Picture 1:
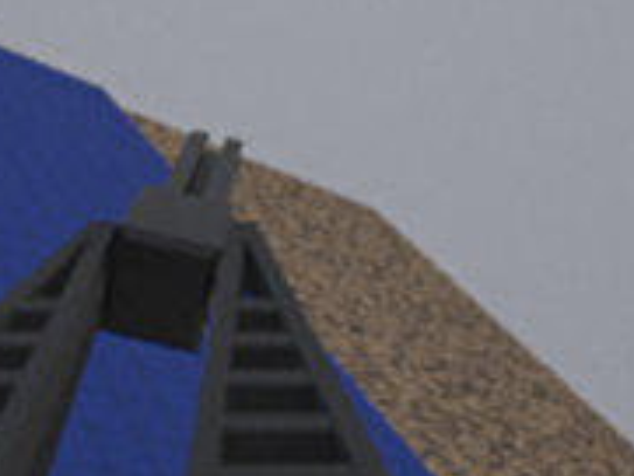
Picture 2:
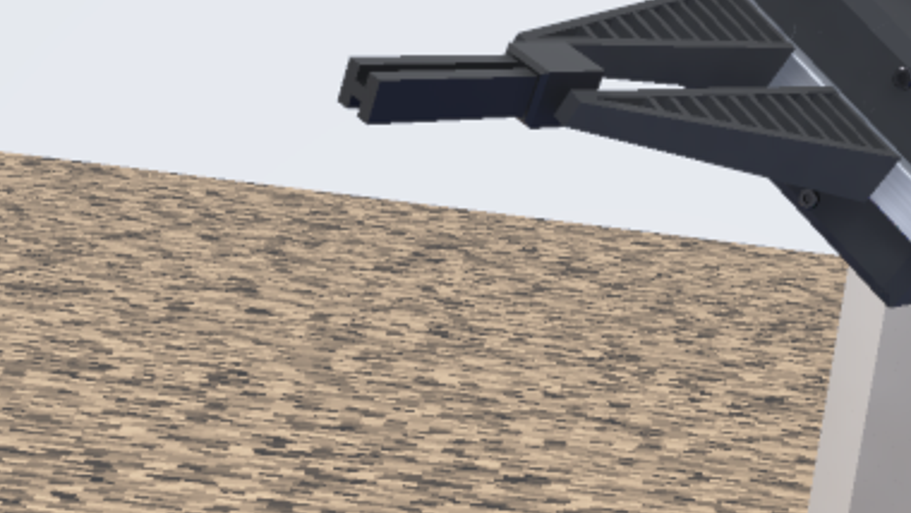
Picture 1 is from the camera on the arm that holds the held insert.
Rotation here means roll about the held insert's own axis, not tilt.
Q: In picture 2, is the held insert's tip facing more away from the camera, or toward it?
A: toward

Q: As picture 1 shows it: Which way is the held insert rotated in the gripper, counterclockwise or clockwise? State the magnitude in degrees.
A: clockwise, 12 degrees
